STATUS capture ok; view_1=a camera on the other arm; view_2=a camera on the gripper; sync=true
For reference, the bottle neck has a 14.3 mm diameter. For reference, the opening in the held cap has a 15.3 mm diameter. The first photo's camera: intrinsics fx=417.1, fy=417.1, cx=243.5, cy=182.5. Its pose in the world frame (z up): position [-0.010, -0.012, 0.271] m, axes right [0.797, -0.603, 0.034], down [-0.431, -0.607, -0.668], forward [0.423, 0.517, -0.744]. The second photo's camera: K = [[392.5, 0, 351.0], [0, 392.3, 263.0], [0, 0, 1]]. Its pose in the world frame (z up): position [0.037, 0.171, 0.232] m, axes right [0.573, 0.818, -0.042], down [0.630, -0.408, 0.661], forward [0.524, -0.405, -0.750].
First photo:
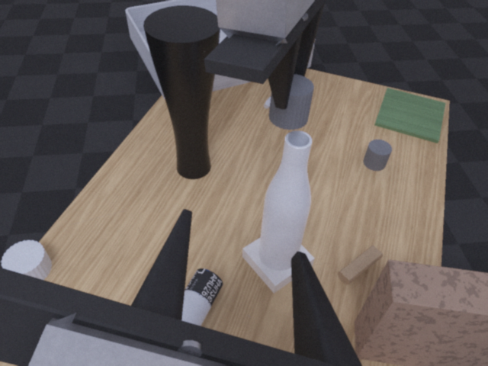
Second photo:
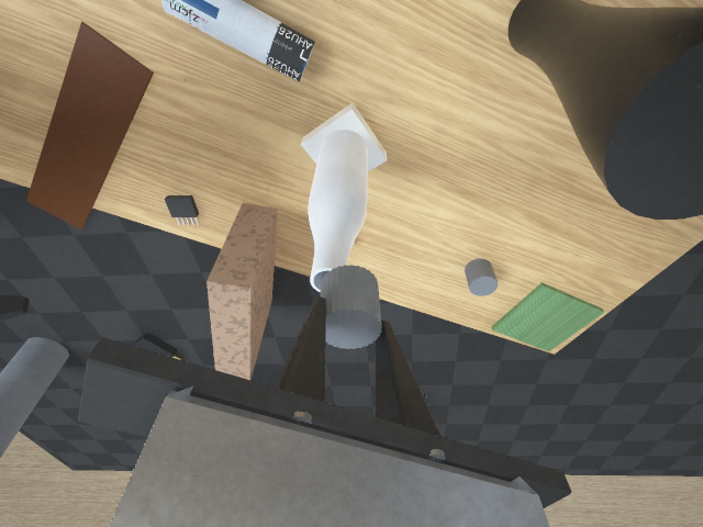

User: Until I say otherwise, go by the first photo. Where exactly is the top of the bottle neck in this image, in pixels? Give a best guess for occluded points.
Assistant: (298, 139)

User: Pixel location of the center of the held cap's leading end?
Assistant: (288, 117)

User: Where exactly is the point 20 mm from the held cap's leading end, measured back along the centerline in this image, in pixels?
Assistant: (293, 85)

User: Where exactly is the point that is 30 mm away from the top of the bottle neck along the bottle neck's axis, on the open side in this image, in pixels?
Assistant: (306, 92)

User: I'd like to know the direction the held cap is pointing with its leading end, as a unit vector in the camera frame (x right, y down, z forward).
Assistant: [-0.04, 0.71, 0.71]

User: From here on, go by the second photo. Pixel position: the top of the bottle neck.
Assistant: (328, 281)

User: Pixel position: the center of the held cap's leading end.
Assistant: (349, 286)

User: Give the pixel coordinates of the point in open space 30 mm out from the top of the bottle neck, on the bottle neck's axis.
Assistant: (320, 344)

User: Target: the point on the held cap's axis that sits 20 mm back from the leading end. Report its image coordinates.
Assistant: (349, 329)

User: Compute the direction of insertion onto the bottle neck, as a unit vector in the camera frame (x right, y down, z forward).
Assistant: [0.04, -0.66, 0.75]

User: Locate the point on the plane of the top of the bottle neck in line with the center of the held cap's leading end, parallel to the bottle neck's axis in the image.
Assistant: (350, 272)

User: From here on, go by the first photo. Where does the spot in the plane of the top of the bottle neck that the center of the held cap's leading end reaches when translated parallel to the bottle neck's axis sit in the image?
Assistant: (286, 128)

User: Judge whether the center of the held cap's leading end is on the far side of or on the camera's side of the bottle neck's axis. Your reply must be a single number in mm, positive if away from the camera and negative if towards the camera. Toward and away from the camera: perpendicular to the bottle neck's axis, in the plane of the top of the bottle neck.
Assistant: 7.2

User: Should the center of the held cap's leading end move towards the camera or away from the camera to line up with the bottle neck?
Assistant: towards

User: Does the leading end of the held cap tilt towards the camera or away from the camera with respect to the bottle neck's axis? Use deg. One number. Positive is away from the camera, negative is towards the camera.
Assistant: -3

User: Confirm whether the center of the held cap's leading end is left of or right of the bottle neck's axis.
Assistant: left

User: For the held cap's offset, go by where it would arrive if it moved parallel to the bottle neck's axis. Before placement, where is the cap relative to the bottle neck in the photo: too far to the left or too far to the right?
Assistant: It's too far to the left.
